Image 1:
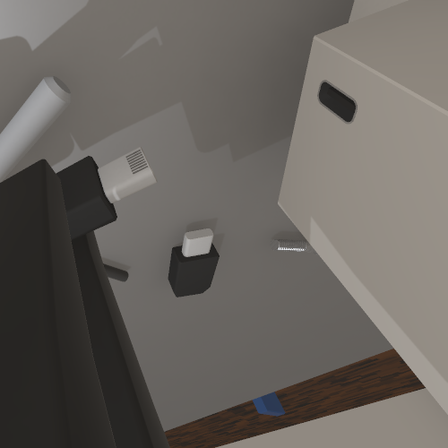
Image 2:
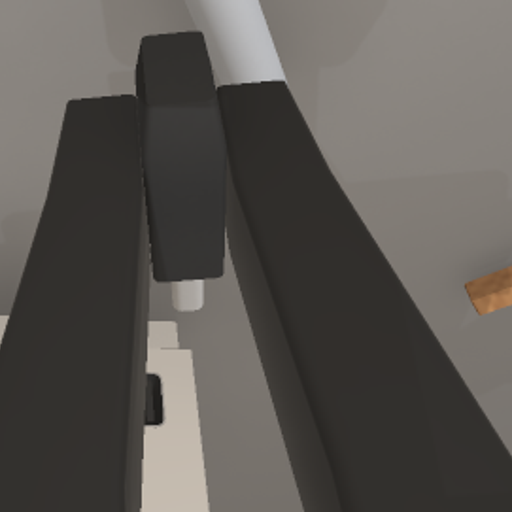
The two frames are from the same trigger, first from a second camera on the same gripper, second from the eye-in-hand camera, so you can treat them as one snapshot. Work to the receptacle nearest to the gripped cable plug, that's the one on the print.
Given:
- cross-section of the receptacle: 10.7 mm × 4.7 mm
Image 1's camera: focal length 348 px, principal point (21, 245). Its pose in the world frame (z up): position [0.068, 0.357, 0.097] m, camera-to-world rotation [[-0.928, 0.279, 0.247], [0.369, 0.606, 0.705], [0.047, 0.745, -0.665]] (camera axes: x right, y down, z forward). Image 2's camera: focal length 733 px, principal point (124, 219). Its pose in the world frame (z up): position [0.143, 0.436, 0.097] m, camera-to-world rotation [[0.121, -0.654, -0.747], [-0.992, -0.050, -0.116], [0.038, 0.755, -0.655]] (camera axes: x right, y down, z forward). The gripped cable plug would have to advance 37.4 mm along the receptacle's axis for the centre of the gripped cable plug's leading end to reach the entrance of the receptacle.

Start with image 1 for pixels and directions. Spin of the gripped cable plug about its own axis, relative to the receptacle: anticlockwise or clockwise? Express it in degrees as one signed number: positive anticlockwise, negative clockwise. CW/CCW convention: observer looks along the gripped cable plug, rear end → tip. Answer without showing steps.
0
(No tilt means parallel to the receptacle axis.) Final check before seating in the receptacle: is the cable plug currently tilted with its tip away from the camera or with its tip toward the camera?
It is tilted with its tip 8° toward the camera.
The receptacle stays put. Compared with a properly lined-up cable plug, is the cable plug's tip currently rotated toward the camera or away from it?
The tip is rotated 8° toward the camera.
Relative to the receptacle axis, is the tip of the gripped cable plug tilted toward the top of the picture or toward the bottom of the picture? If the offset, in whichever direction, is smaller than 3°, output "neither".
up
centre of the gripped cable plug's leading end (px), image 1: (149, 163)
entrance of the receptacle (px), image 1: (336, 101)
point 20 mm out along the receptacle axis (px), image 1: (230, 136)
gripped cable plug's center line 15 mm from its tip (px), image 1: (90, 193)
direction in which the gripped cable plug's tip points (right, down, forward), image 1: [0.83, -0.39, -0.39]
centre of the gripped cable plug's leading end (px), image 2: (185, 282)
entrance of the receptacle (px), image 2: (150, 398)
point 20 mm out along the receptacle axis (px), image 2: (167, 343)
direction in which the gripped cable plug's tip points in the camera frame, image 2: [0.09, 0.66, 0.75]
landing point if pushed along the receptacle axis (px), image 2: (149, 399)
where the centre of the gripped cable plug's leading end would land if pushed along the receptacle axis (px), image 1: (336, 101)
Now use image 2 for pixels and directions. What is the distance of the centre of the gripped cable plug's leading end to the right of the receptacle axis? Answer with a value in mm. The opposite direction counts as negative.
0.0
